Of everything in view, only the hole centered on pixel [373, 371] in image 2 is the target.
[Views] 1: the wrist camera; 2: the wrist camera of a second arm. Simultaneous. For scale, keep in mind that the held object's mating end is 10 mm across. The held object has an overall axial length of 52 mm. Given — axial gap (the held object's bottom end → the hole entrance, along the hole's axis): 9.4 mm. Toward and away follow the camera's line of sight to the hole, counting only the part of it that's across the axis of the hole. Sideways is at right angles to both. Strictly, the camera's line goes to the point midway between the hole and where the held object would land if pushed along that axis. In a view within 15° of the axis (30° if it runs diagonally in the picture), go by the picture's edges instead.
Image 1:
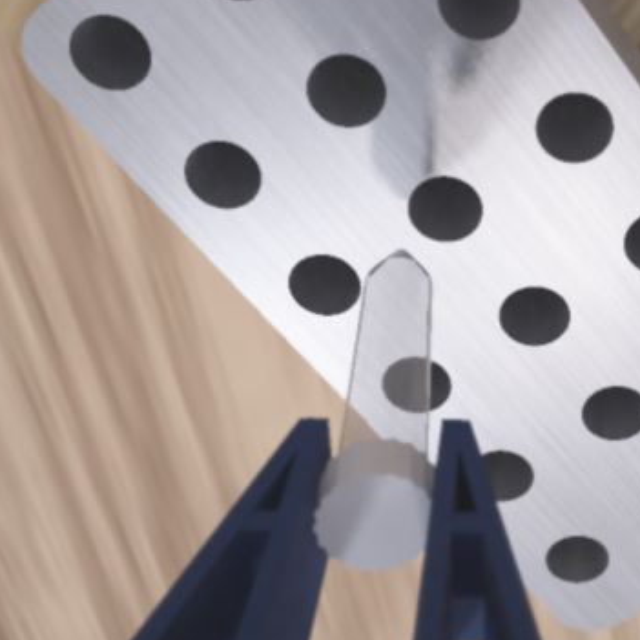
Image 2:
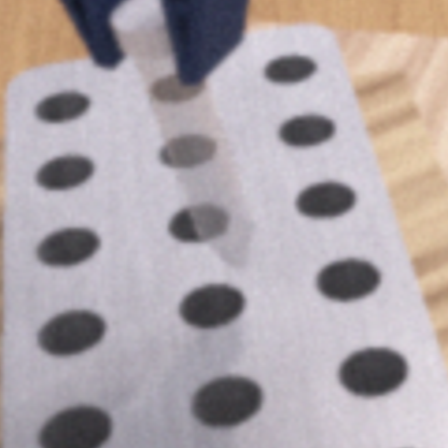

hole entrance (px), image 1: (223, 175)
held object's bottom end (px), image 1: (401, 255)
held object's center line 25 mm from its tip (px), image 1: (392, 356)
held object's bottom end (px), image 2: (239, 264)
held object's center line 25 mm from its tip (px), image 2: (200, 152)
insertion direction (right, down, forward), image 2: [0.04, 0.73, 0.68]
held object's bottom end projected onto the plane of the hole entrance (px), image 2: (247, 303)
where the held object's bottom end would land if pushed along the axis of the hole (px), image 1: (409, 223)
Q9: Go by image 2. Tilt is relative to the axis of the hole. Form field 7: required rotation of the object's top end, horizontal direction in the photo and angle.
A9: Right, 6°
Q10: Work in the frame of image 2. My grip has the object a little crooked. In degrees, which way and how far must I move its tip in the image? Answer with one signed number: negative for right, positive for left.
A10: 6°
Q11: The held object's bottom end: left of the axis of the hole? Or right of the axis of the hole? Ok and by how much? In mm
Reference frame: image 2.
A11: 20 mm left
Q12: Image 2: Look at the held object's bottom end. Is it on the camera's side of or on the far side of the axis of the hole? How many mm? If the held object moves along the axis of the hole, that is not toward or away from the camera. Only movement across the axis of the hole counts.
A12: 23 mm to the far side
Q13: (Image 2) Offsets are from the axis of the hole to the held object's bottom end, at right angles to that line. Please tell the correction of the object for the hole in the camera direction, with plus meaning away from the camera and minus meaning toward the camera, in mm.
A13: -23 mm
